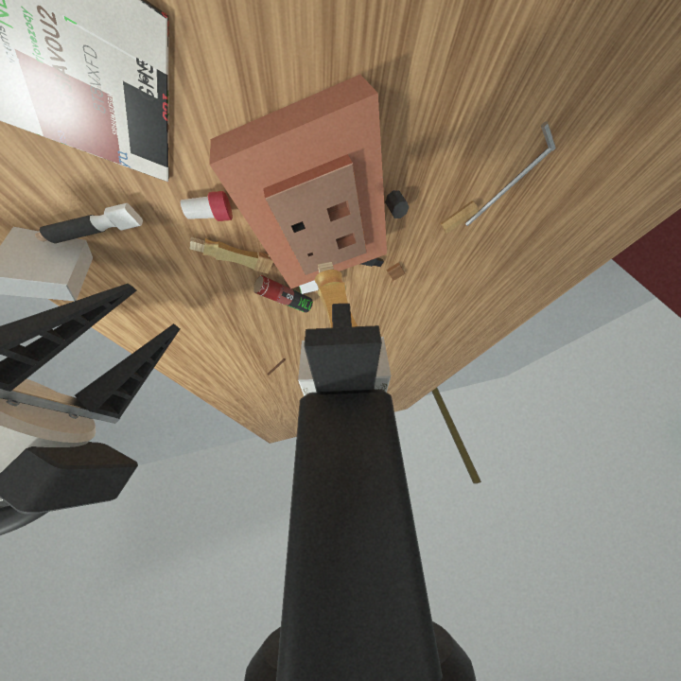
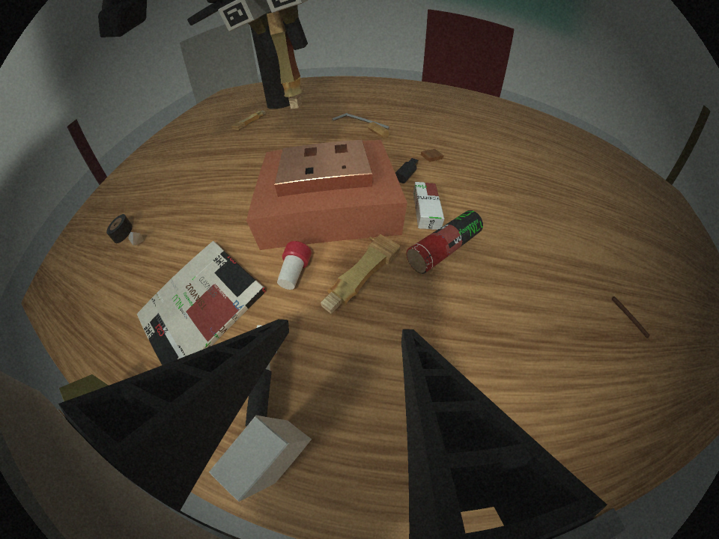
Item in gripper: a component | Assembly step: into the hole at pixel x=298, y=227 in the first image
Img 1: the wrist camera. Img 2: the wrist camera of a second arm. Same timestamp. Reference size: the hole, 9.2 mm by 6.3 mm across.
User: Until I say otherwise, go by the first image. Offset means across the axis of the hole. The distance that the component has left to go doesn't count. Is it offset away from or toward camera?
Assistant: Toward
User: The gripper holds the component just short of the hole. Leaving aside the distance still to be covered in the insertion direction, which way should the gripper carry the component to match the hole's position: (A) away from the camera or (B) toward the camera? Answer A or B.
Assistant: A
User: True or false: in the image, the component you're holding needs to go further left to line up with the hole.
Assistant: True
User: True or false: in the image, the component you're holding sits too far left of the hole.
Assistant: False
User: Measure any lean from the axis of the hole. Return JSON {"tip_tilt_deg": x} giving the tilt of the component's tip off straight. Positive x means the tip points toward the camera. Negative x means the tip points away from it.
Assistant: {"tip_tilt_deg": -3}
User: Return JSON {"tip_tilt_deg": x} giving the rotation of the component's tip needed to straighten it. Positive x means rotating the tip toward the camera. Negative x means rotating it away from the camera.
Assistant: {"tip_tilt_deg": 3}
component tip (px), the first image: [325, 266]
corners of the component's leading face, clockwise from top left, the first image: [318, 264], [331, 261], [331, 268], [319, 271]
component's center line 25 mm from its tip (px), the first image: [333, 296]
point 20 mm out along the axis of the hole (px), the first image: [302, 245]
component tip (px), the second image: [296, 106]
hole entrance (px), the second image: [309, 170]
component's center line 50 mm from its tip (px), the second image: [283, 39]
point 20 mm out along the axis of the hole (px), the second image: [305, 148]
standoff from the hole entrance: 49 mm
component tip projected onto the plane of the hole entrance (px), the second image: [305, 164]
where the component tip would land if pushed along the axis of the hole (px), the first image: [310, 217]
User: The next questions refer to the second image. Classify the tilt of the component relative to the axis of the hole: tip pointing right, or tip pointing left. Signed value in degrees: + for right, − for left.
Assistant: 3
